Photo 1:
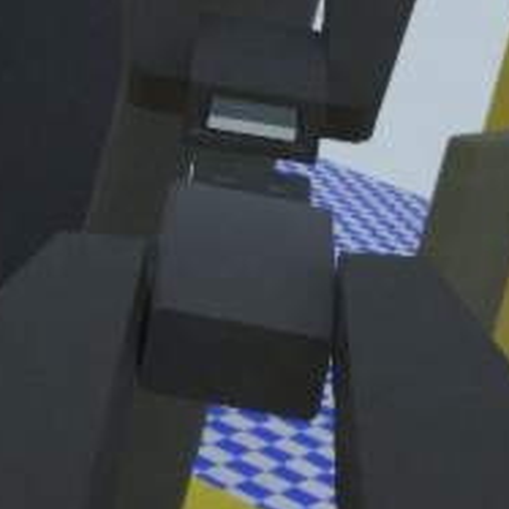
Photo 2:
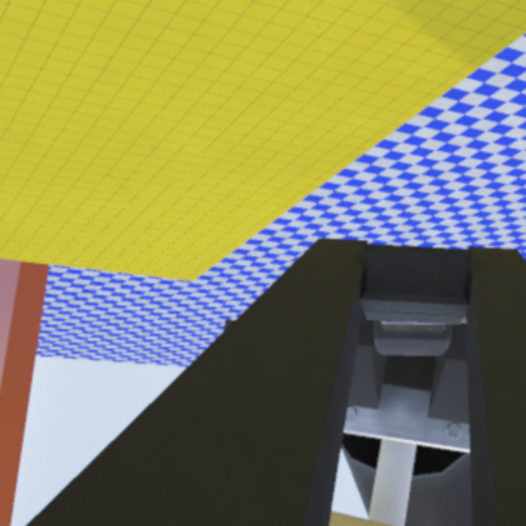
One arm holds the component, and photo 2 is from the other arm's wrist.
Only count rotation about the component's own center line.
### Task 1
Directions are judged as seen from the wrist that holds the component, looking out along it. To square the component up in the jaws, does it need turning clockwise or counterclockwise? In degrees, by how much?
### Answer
Counterclockwise, 7°
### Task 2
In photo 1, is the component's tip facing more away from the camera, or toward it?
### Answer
Away
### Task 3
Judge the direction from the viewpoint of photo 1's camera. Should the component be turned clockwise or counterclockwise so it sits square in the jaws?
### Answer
Counterclockwise
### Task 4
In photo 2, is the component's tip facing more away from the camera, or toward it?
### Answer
Toward
